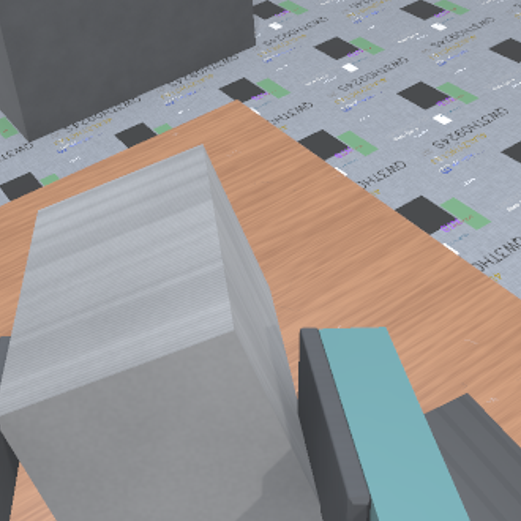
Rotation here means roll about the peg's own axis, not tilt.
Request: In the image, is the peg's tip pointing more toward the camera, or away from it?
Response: away

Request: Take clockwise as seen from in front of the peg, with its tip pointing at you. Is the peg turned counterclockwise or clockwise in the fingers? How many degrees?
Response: clockwise, 22°
